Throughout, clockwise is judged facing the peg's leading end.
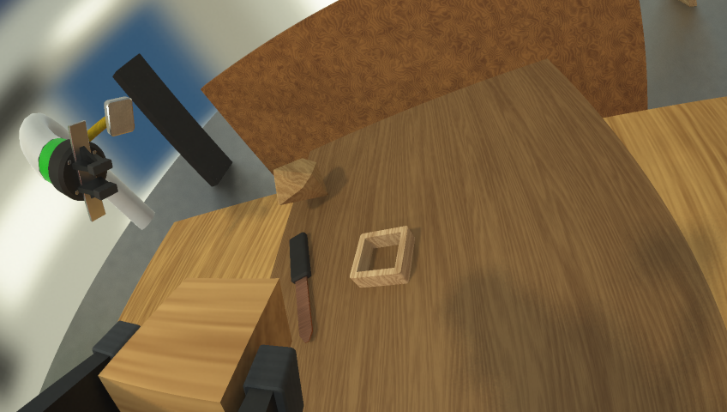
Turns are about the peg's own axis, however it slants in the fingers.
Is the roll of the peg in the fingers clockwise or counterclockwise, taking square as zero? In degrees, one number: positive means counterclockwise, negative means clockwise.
-4.4
